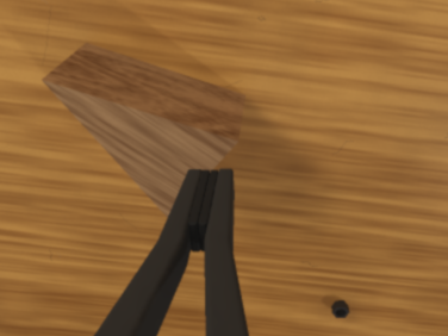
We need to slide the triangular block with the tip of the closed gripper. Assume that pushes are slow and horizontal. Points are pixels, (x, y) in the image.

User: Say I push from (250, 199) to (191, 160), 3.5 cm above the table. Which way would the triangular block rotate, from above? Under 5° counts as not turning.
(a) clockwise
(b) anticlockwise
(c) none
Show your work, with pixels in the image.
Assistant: In the image, it goes mostly left.
The center of mass is at (164, 123). Projected to the push's height, it's at (156, 140).
The push's line passes through the center of mass.
Pushing left, through the center of mass, slides it with almost no turn.
Answer: c
